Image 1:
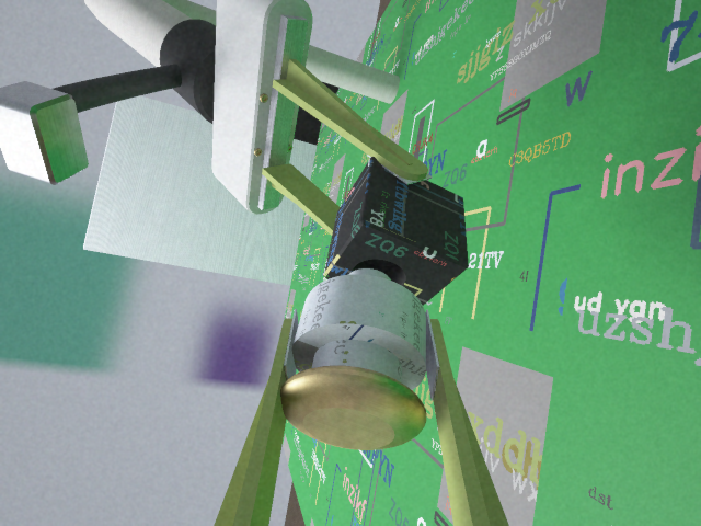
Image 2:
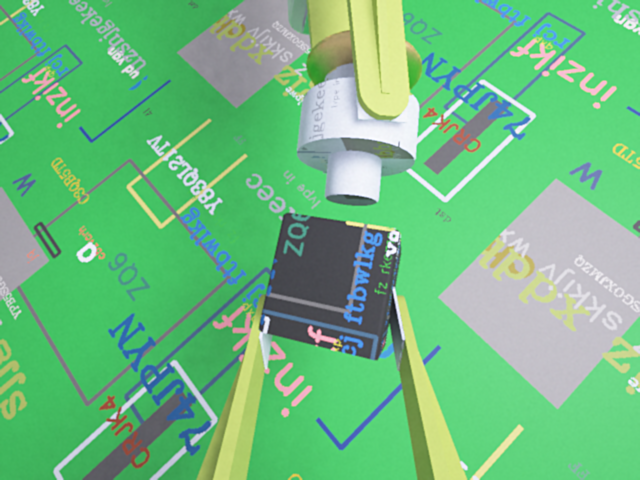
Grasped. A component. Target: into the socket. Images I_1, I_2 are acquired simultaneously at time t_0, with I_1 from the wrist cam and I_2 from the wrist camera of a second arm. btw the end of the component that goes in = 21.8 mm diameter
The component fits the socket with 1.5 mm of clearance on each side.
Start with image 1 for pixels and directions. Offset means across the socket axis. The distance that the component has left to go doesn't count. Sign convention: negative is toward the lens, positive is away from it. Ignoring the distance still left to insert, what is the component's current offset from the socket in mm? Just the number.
-8

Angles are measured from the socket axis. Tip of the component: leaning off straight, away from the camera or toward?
Away

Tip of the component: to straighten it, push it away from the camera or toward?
Toward

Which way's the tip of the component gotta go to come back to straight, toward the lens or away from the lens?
Toward

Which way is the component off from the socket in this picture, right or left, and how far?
Left, 4 mm

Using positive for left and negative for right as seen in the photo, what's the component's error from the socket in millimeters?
+4 mm

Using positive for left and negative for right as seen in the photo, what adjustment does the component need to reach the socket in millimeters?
-4 mm
